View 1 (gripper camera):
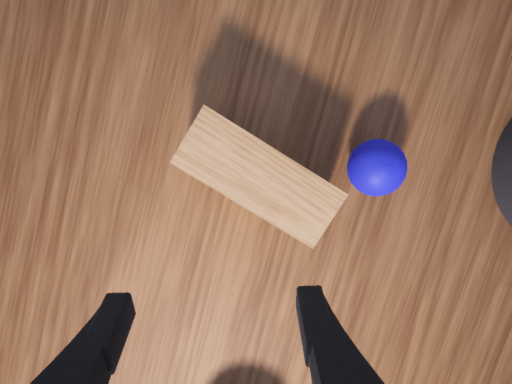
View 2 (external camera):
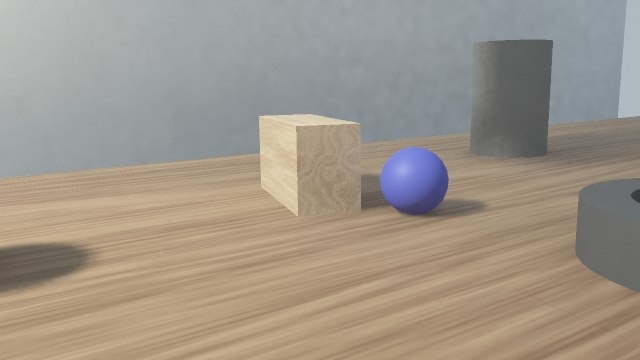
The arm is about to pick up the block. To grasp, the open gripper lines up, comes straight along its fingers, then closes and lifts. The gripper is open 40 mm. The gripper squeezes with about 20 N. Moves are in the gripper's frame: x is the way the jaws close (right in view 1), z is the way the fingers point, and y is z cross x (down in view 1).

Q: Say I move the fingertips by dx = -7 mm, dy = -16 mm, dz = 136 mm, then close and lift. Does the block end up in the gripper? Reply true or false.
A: false

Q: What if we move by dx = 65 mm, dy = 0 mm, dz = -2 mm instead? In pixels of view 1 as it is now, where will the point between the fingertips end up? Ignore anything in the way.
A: [481, 296]

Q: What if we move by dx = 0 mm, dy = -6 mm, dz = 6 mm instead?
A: [215, 265]
